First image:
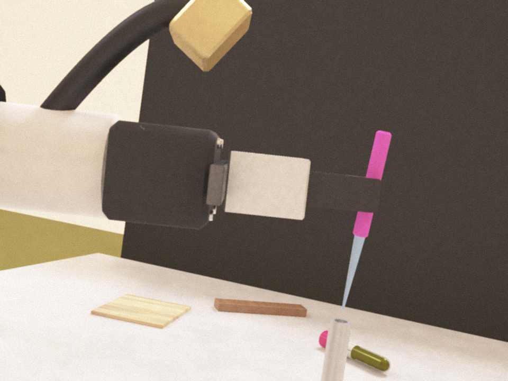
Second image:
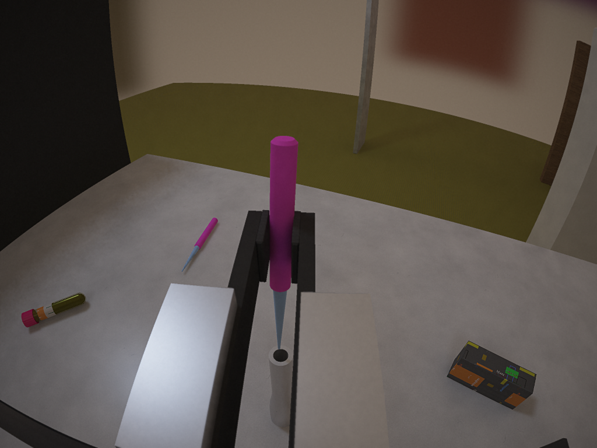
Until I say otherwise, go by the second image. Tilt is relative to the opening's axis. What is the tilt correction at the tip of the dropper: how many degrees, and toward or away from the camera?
4° away from the camera
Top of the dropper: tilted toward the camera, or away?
Away
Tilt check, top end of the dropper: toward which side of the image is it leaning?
Right
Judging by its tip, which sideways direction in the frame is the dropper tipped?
Left
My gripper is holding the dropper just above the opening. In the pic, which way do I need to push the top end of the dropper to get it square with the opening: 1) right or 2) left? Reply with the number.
2
